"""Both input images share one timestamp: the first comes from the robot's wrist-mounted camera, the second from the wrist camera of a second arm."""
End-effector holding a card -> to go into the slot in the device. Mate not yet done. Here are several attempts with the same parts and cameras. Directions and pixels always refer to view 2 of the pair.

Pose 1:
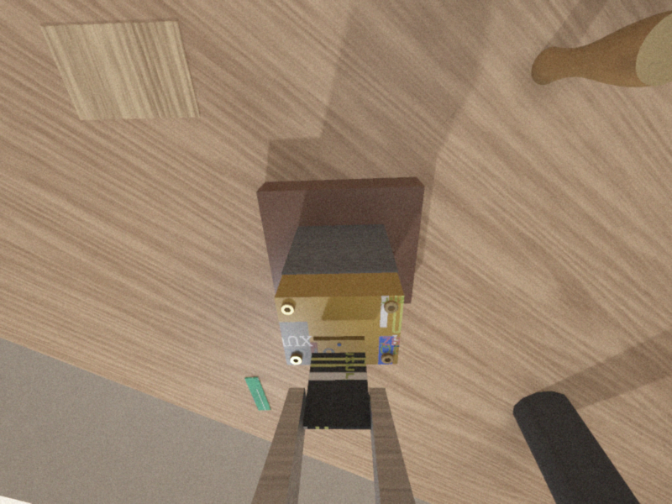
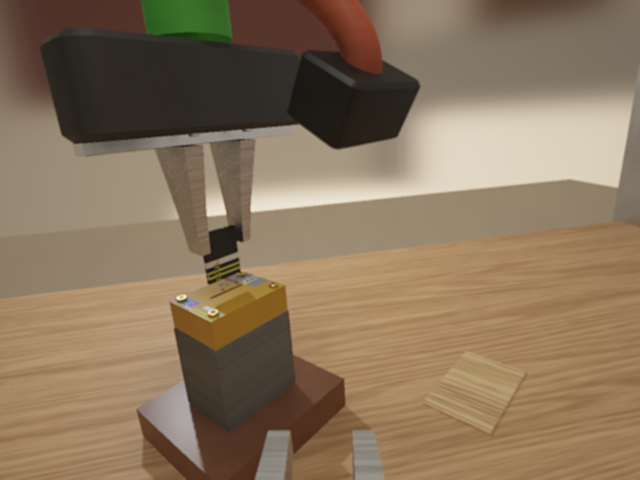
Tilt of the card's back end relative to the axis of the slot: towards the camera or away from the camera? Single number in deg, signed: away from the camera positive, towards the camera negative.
0.0
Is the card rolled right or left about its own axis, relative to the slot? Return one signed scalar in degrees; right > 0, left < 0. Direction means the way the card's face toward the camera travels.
0.0
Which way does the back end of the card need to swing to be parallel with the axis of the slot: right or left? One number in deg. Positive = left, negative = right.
0.0
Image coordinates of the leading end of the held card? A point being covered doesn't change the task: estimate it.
(224, 277)
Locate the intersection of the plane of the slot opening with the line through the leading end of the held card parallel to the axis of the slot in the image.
(226, 291)

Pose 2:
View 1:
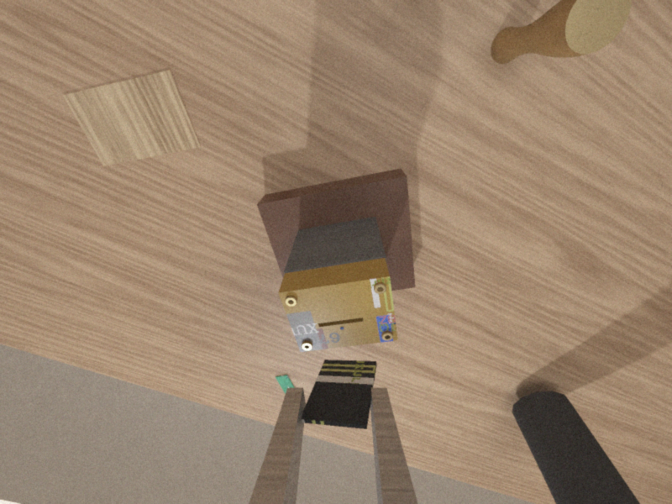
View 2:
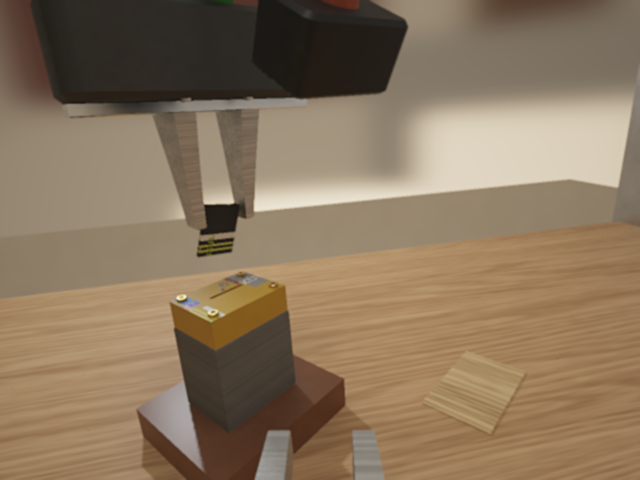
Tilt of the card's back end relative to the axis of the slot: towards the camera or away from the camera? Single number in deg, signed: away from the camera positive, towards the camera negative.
-5.5
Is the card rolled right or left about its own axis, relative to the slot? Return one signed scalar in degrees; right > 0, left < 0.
-0.3
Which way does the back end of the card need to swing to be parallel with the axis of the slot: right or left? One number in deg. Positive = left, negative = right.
15.7
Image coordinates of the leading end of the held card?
(214, 254)
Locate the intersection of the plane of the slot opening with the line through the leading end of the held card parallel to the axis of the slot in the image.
(220, 294)

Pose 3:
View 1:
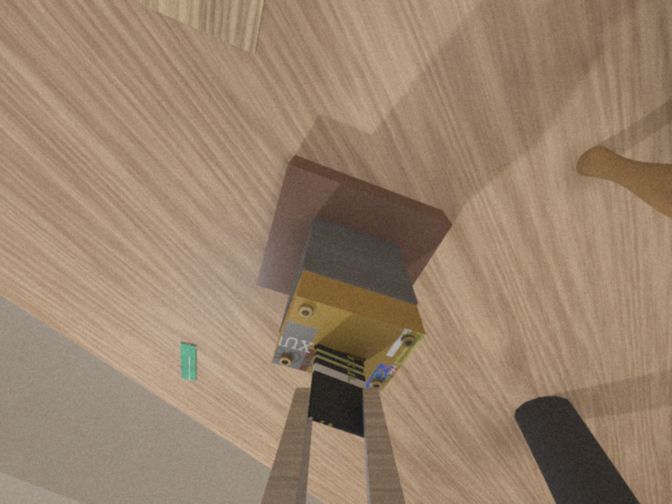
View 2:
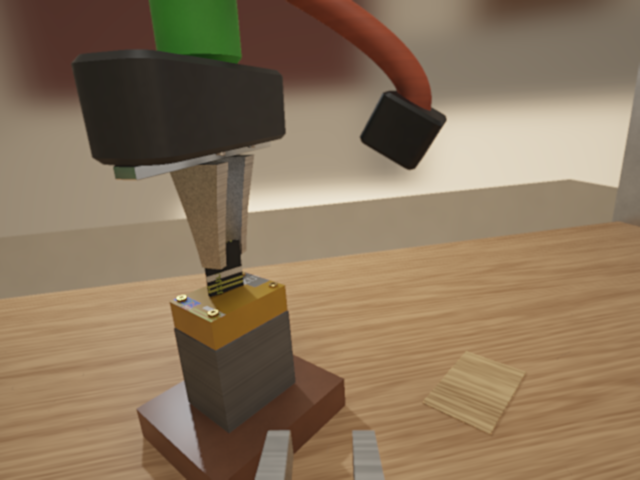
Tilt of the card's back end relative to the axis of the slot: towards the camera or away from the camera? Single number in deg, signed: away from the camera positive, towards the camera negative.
-1.8
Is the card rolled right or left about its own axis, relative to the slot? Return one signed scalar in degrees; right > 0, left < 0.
-9.0
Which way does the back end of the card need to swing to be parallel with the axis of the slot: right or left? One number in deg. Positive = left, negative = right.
1.1
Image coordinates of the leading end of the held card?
(226, 290)
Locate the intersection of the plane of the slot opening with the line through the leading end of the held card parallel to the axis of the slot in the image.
(226, 291)
